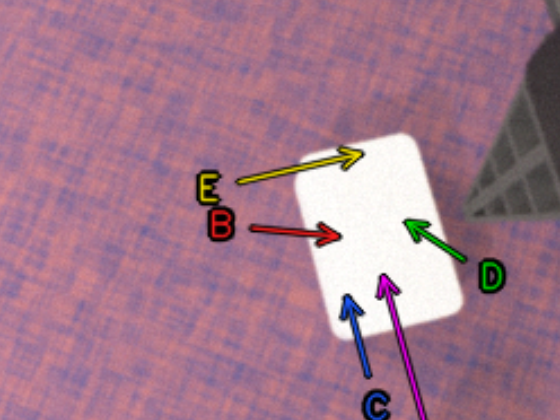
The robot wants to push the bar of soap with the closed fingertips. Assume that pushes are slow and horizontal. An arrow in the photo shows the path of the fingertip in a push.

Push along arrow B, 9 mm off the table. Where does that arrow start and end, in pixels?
From (252, 228) to (337, 236)

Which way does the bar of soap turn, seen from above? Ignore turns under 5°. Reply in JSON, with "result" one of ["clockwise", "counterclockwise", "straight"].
{"result": "straight"}
